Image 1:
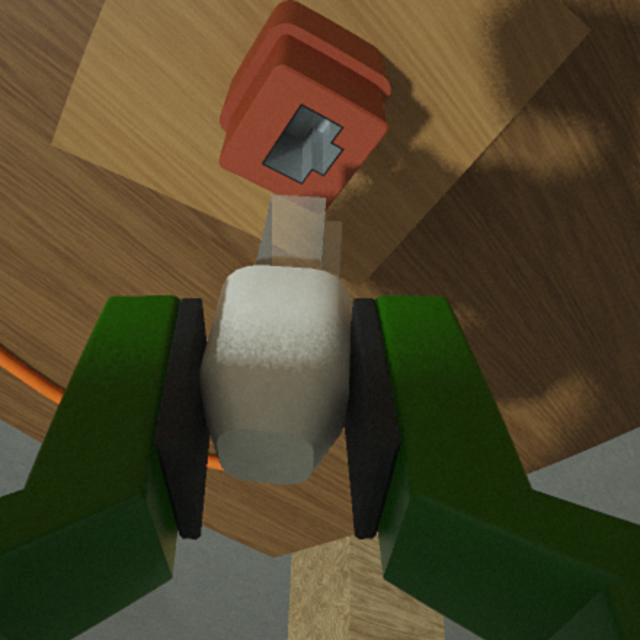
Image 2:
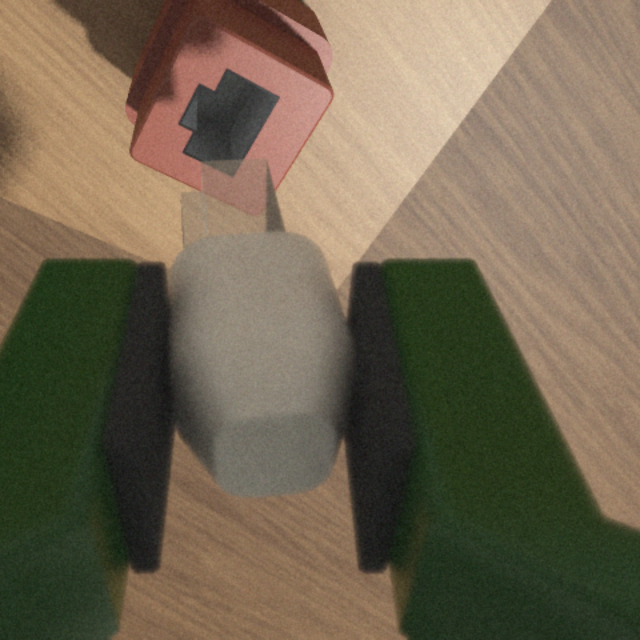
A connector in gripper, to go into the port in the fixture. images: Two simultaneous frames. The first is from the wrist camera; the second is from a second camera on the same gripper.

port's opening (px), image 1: (301,145)
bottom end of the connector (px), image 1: (297,233)
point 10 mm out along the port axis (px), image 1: (300,178)
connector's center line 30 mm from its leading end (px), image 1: (270,425)
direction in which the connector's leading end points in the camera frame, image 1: [0.11, -0.71, 0.70]
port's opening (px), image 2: (230,125)
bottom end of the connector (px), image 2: (234,209)
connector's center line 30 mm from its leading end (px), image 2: (268,419)
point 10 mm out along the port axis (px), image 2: (231,157)
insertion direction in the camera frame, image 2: [-0.05, -0.59, 0.81]
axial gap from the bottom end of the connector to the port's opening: 23.4 mm
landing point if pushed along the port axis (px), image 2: (229,124)
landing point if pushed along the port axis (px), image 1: (301,146)
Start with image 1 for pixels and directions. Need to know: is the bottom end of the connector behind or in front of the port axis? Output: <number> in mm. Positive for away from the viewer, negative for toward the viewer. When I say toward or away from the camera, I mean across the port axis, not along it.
0.1
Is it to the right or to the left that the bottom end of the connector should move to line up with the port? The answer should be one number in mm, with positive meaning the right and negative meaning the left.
0.0
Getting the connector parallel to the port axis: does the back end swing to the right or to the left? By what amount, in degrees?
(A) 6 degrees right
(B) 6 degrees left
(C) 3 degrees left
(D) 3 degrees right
D
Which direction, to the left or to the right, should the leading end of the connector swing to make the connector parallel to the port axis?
left
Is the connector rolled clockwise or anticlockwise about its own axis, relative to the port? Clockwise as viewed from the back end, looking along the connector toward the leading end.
anticlockwise
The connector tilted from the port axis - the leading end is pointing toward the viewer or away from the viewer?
away
